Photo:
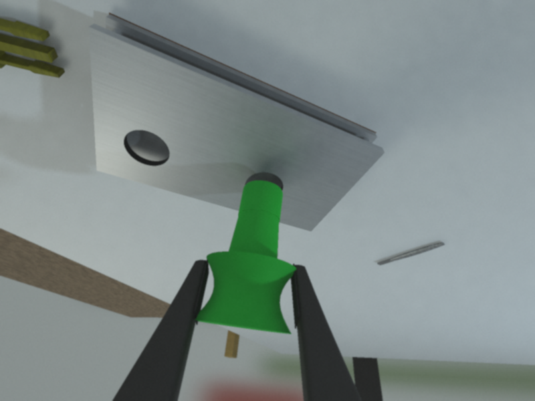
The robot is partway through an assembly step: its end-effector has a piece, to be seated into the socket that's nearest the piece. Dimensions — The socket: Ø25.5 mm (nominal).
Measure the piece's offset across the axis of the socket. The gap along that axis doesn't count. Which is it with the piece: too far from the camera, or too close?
Too close to the camera, 6.2 mm.
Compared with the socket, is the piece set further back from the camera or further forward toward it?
Further forward
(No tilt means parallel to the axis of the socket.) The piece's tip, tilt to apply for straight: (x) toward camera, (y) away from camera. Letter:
y
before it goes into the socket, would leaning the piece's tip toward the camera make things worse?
yes
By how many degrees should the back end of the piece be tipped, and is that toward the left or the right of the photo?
6°, toward the right.
